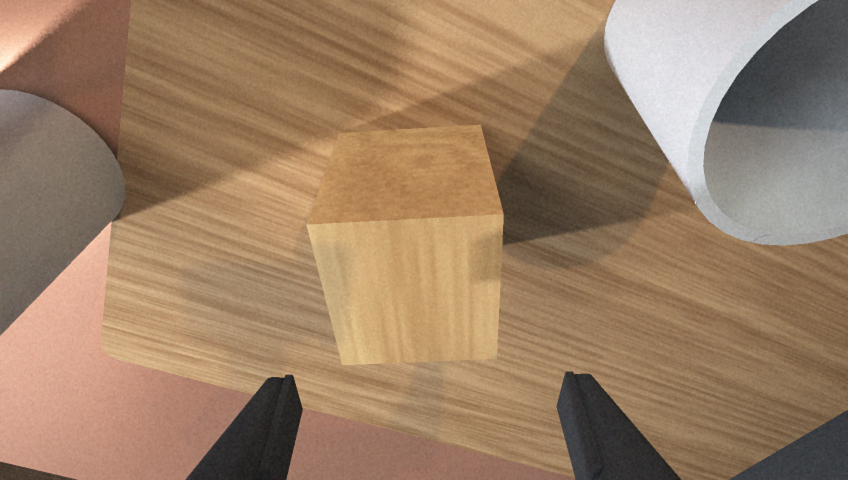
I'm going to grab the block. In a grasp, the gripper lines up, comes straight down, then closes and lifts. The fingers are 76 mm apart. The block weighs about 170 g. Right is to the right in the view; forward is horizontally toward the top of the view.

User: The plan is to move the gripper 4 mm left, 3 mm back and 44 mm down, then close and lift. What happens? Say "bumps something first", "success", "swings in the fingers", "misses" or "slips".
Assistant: success

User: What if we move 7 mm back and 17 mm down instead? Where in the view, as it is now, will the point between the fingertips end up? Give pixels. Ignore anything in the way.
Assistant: [428, 359]

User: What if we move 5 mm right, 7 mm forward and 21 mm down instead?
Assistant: [444, 320]
